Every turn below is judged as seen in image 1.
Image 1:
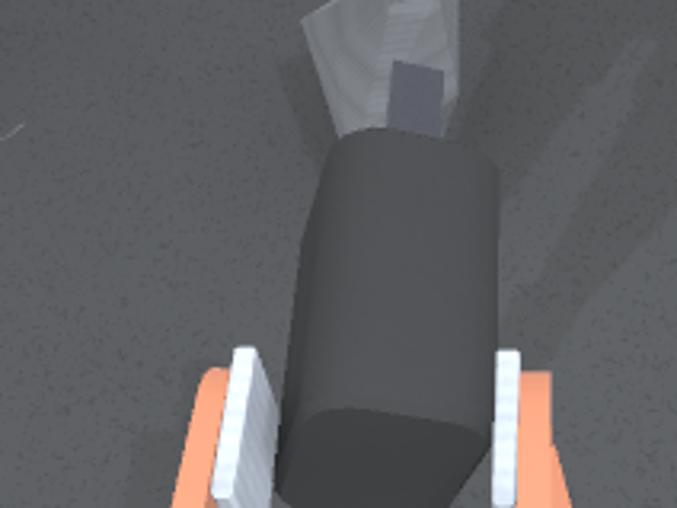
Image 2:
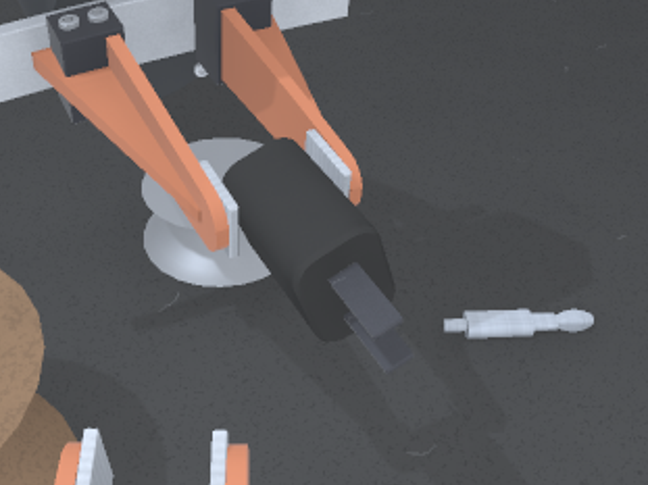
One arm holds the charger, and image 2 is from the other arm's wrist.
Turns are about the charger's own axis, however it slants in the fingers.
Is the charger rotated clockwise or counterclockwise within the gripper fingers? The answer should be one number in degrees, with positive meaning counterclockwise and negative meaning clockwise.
-19
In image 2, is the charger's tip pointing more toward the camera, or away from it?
toward
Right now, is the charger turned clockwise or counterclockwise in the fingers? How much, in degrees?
clockwise, 19°
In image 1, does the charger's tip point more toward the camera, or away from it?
away
